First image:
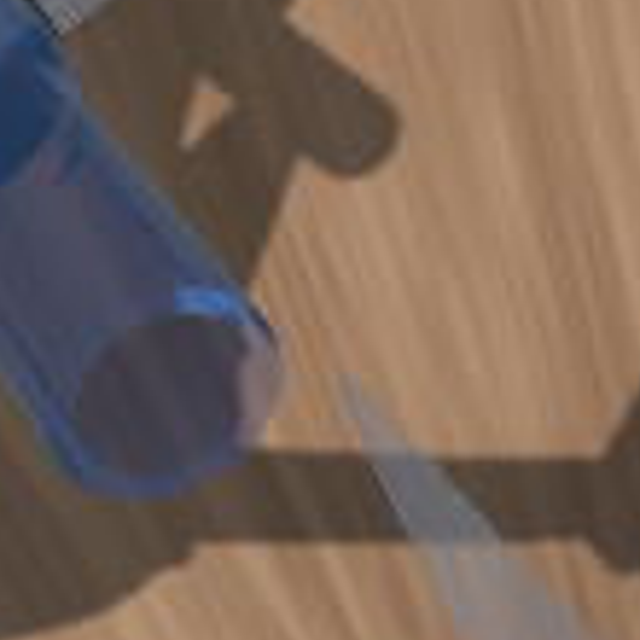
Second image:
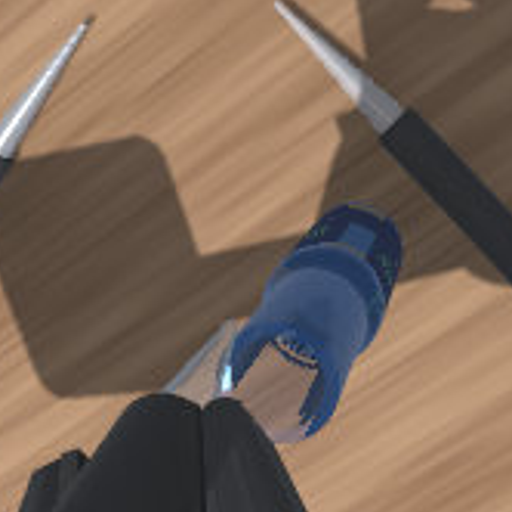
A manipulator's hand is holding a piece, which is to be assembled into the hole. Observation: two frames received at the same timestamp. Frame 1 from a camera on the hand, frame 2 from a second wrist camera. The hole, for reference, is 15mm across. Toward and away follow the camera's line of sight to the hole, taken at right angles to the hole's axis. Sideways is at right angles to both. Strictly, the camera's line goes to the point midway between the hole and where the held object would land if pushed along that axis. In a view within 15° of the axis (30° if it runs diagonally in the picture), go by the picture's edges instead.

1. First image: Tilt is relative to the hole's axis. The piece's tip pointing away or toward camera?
away
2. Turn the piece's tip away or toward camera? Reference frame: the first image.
toward
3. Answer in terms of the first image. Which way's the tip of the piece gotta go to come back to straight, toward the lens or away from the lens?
Toward
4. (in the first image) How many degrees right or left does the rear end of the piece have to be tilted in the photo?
4.3° right.
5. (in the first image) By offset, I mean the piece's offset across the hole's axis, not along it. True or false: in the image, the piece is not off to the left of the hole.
True
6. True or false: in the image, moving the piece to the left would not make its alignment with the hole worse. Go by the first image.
True
